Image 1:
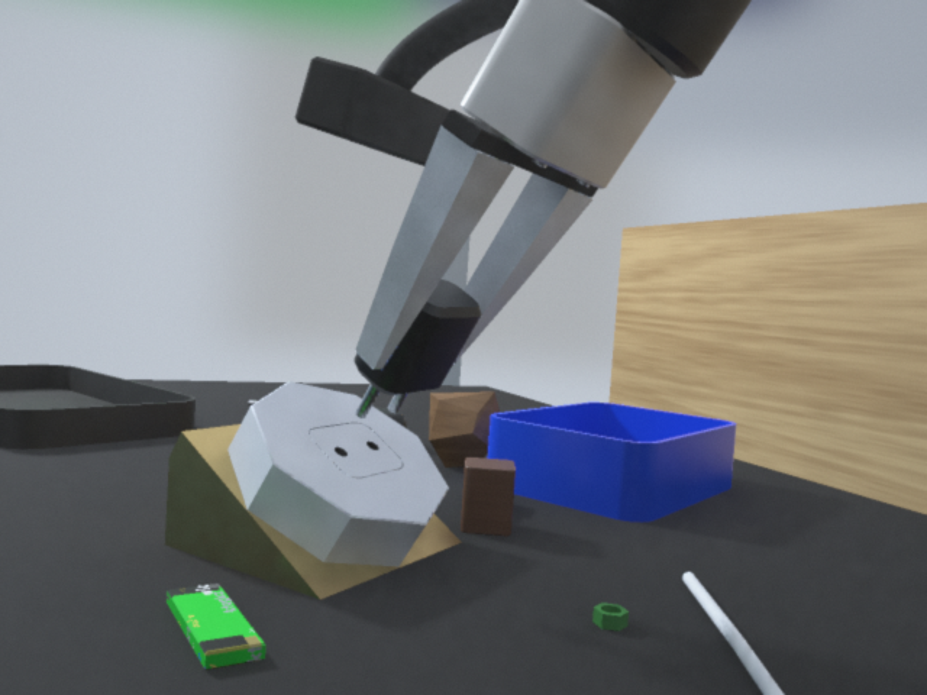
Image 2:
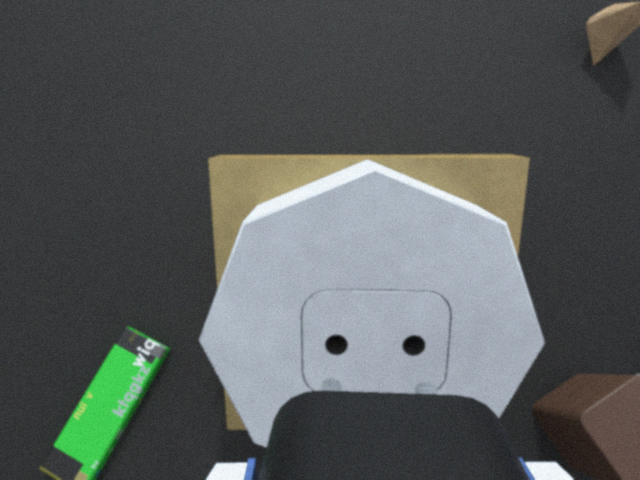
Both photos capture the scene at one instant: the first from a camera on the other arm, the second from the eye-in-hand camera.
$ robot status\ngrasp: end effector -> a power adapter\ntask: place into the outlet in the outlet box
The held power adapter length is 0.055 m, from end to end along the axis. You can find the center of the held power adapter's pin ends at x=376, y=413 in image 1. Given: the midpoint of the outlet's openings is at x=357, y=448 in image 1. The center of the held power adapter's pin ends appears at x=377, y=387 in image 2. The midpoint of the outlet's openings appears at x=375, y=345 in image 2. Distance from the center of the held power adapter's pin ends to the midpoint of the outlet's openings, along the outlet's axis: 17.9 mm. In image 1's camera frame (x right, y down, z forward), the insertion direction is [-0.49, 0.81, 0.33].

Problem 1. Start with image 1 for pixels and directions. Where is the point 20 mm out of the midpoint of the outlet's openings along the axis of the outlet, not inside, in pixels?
x=381, y=408
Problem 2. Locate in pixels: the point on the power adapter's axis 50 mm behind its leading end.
x=436, y=303
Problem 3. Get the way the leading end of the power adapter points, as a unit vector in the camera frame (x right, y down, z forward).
[-0.46, 0.81, 0.35]
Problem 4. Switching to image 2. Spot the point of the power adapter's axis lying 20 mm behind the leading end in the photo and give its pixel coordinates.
x=385, y=458
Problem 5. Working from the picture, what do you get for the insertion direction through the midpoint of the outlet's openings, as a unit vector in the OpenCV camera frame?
[0.03, -0.26, 0.97]
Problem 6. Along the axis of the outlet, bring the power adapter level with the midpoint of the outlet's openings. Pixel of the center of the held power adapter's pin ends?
x=370, y=345
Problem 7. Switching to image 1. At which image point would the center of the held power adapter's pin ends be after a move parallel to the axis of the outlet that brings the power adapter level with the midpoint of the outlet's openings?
x=355, y=449
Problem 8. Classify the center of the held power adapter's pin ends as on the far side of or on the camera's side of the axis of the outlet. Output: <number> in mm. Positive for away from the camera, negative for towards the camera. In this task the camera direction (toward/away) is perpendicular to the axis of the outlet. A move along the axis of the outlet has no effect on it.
-1
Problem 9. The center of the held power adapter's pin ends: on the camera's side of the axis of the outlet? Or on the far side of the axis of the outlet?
camera's side
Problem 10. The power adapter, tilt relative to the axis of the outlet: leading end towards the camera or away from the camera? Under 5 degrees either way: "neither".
neither
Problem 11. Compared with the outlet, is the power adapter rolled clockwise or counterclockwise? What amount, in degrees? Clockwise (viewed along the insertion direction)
0 degrees
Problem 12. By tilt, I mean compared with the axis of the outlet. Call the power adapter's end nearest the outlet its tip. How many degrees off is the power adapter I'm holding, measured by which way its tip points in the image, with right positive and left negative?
2°
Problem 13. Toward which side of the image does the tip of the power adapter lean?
Right
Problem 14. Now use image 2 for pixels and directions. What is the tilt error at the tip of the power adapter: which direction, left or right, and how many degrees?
Right, 2°
